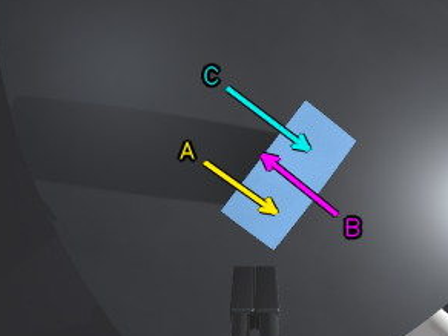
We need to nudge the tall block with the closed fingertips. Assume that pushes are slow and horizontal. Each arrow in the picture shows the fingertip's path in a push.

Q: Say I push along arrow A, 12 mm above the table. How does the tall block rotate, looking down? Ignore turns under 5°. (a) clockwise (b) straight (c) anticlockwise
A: c
